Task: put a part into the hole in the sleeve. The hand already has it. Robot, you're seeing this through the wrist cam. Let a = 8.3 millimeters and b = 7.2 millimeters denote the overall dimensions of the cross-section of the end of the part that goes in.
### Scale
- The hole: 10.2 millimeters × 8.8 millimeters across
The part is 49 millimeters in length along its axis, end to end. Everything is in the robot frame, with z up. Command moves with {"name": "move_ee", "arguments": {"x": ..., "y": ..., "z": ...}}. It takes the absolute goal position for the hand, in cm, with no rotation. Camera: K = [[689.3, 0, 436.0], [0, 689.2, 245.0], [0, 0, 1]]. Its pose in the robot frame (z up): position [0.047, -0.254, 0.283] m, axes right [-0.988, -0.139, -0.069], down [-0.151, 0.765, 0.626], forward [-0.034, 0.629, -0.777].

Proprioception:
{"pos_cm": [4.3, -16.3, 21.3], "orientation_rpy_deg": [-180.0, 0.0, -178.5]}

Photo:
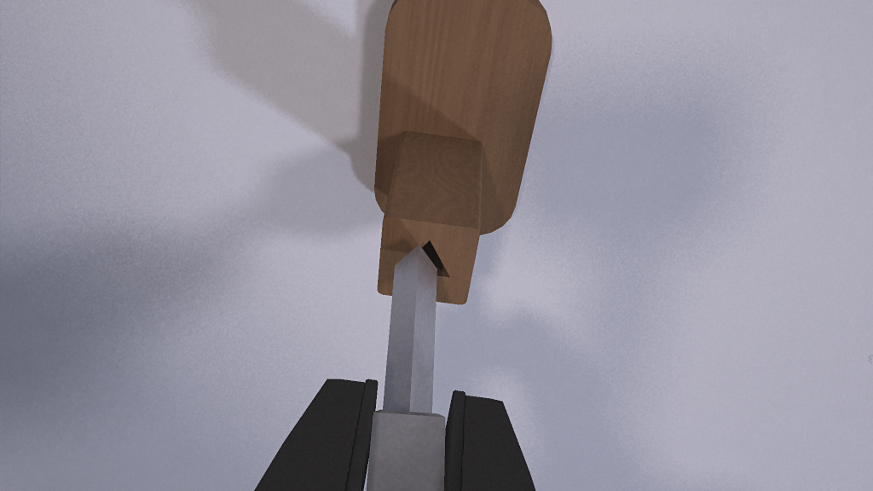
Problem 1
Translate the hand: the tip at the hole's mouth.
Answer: {"name": "move_ee", "arguments": {"x": 4.1, "y": -16.0, "z": 21.0}}
